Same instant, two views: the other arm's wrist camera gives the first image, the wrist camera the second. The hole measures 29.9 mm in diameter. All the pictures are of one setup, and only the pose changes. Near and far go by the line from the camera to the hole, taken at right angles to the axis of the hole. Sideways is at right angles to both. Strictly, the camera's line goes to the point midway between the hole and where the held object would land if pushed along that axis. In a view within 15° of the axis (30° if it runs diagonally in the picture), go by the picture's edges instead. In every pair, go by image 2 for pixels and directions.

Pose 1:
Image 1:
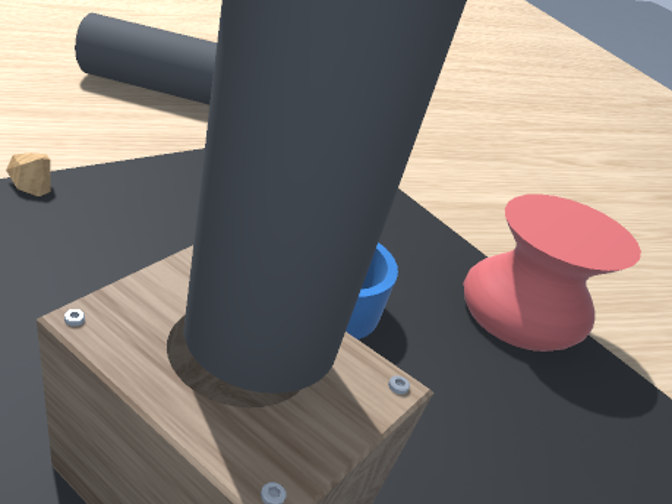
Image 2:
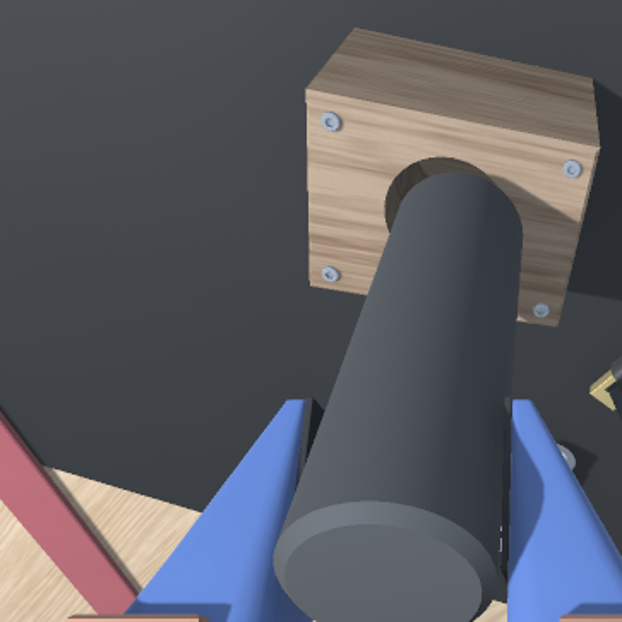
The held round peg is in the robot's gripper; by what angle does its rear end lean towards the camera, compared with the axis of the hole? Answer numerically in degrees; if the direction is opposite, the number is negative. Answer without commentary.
0
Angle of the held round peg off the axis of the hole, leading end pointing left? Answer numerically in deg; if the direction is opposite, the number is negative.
0
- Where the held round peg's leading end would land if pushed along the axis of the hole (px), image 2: (462, 220)
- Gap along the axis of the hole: 5.2 mm

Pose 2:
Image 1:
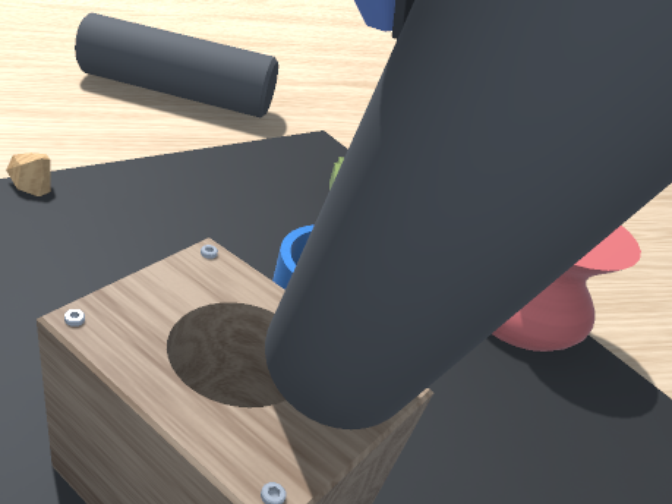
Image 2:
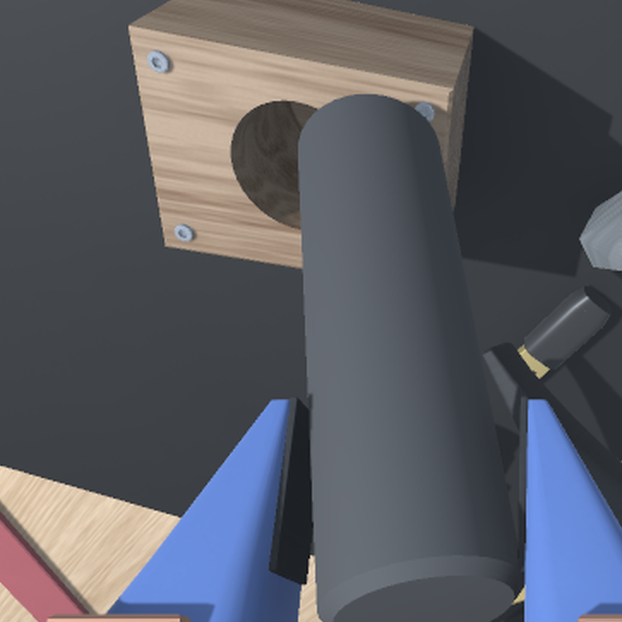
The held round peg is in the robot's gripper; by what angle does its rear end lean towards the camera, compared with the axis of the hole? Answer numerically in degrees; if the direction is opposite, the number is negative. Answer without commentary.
-6
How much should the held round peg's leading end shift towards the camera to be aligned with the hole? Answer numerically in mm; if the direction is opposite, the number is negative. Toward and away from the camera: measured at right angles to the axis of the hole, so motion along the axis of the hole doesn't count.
-15.7
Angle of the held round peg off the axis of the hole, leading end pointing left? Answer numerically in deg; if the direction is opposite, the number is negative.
+20
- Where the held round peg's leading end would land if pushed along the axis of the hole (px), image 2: (375, 142)
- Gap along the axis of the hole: 5.2 mm
